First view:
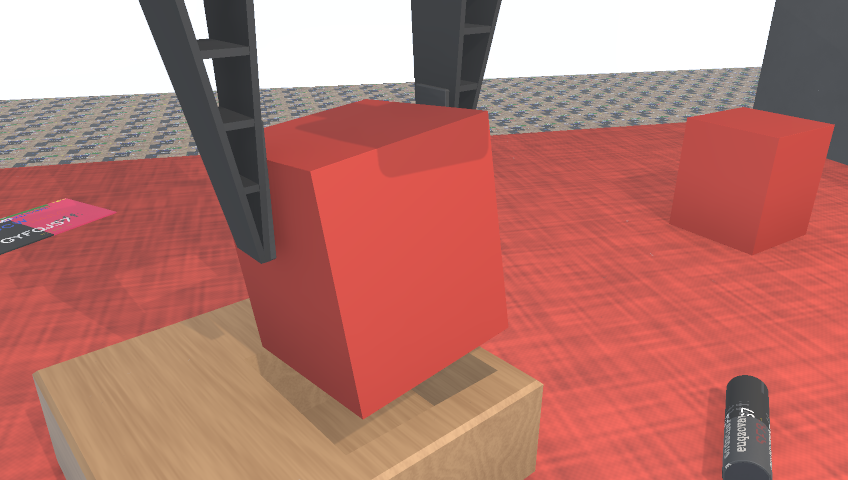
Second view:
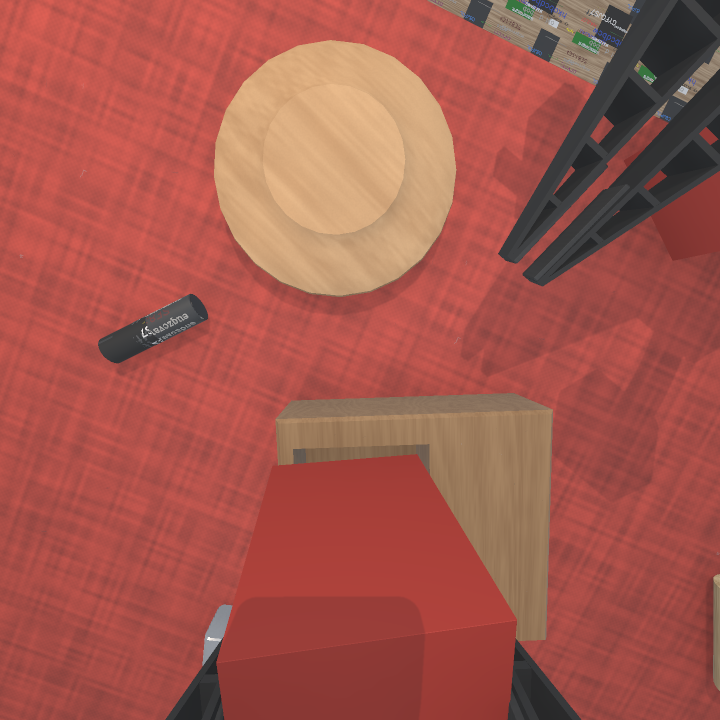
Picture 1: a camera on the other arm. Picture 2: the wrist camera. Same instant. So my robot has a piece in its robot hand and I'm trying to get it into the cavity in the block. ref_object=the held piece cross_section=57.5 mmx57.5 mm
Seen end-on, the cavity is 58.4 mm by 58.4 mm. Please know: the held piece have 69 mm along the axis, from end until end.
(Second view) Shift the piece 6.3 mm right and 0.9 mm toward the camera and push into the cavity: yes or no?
No. Tilt the piece's back end 6 deg left and 5 deg toward the camera, pivoting on its leading end. Then make that move, and guide it straight in.
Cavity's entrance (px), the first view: (369, 364)
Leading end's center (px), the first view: (382, 337)
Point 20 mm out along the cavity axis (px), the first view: (367, 310)
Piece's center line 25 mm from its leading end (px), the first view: (369, 268)
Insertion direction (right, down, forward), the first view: [0.00, 0.92, 0.40]
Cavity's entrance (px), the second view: (363, 511)
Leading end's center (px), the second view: (348, 523)
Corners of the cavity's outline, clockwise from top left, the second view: (292, 449), (429, 444), (430, 570), (299, 575)
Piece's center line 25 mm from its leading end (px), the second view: (354, 573)
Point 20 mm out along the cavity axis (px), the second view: (364, 541)
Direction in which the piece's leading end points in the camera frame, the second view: [-0.12, -0.19, 0.97]
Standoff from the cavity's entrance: 7.3 mm
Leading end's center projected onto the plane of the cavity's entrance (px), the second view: (349, 513)
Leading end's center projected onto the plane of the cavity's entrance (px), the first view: (383, 356)
